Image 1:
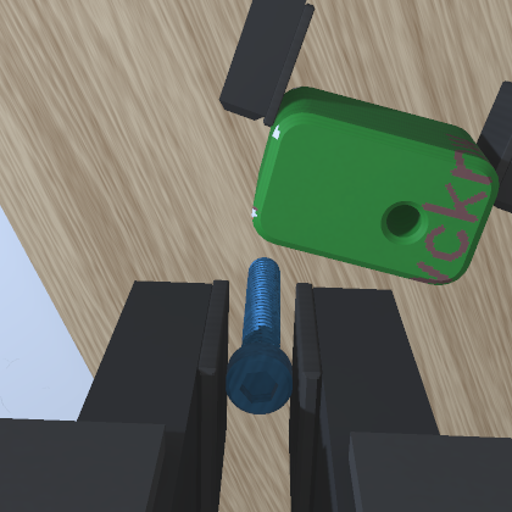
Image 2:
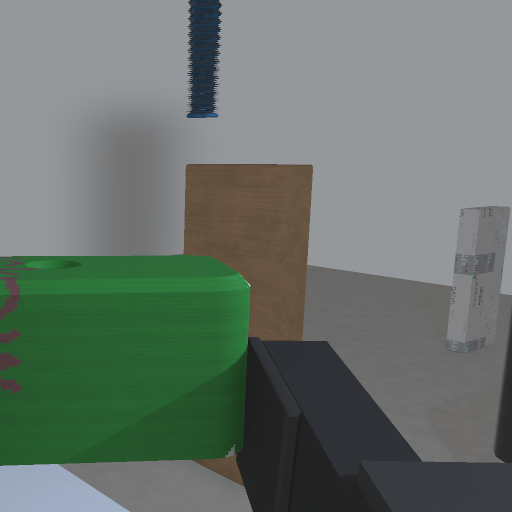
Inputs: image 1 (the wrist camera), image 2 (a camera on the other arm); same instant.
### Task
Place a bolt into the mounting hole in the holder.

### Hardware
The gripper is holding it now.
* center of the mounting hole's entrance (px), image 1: [404, 223]
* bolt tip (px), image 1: [264, 271]
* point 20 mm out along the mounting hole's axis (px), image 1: [422, 281]
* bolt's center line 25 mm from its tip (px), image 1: [259, 364]
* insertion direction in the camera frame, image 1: [0.06, -0.39, 0.92]
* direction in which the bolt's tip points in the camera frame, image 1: [0.04, -0.36, 0.93]
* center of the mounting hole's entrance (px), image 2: [53, 264]
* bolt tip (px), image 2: [202, 117]
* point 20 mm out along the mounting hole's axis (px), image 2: [51, 85]
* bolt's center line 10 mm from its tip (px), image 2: [204, 29]
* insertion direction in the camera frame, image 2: [0.00, 0.98, 0.21]
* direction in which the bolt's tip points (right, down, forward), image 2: [0.02, 0.97, 0.25]
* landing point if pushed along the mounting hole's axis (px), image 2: [198, 256]
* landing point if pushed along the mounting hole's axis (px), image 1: [269, 224]
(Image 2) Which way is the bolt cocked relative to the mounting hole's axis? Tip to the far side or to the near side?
far side
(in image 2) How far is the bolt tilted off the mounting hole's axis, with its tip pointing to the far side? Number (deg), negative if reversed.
3
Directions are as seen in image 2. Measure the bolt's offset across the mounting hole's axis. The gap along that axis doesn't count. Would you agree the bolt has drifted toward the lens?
No
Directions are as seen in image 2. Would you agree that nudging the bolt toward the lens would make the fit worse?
No
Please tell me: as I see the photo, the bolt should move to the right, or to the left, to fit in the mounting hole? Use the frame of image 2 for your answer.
To the left
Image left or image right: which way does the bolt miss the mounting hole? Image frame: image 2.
Image right
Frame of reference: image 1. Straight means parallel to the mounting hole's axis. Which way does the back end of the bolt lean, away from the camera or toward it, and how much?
Toward the camera, 2 degrees.
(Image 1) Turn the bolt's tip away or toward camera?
toward
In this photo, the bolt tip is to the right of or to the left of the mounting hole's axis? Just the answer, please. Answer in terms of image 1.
left
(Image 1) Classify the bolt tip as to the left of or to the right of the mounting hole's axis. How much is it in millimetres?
left, 19 mm
